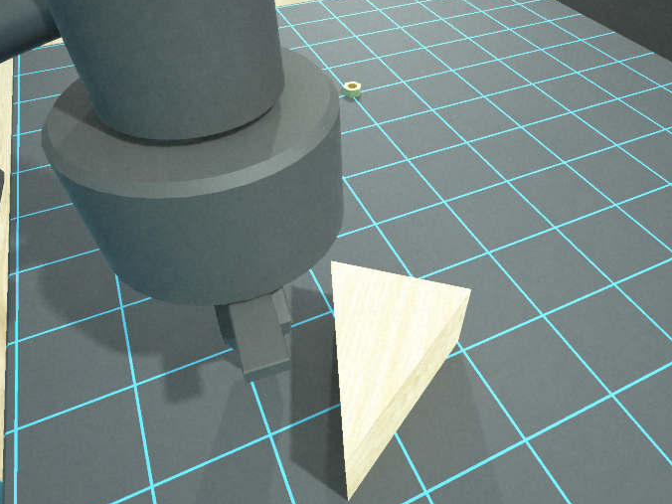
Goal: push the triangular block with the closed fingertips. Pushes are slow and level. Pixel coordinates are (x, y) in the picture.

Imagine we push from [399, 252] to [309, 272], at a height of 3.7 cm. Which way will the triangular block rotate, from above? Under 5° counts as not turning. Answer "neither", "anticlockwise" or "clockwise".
anticlockwise

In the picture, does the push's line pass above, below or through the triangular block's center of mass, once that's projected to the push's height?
Above it

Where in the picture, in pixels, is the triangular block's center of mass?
[383, 352]
